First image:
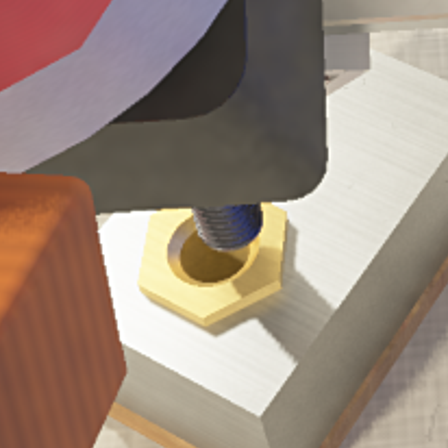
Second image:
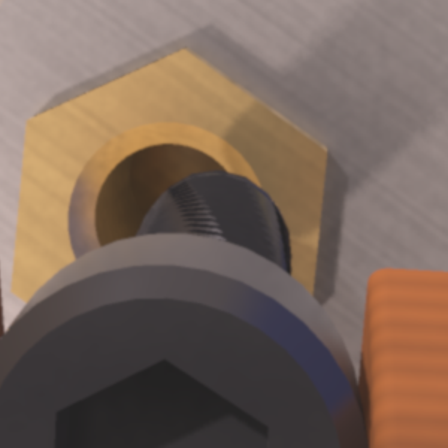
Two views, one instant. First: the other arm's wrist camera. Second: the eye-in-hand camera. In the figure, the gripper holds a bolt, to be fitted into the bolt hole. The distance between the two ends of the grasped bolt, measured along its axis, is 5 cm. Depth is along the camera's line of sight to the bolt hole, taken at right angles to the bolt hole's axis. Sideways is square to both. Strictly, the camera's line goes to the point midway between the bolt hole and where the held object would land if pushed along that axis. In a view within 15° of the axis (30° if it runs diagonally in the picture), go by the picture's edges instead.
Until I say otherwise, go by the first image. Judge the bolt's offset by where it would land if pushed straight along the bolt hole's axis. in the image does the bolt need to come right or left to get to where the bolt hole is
left
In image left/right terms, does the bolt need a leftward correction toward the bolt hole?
Yes
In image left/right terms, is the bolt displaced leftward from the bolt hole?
No
